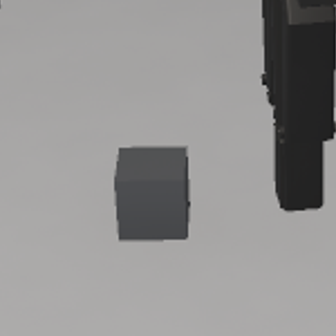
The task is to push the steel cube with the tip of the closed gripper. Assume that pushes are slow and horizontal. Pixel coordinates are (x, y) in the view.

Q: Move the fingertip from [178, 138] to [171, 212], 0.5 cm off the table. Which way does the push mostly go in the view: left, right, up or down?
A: down

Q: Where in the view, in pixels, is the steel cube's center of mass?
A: [153, 193]

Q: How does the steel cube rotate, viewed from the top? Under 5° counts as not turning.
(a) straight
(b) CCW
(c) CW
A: c
